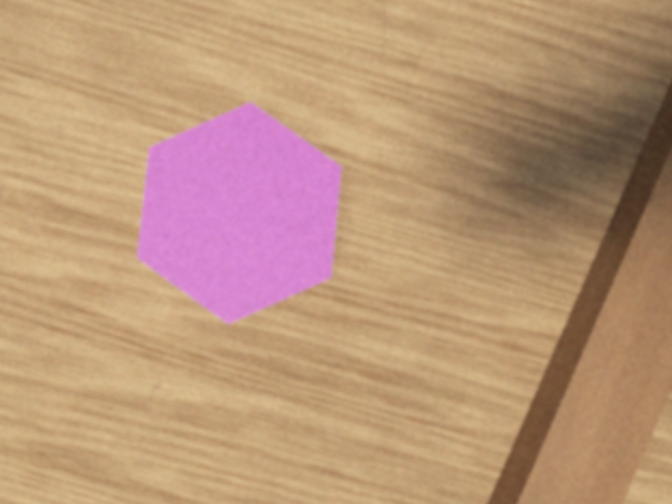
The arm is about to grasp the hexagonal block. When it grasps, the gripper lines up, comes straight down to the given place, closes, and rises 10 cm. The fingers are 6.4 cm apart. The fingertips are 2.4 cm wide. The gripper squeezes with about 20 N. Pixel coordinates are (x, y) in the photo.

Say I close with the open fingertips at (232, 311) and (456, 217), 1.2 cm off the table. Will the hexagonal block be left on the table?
Yes.
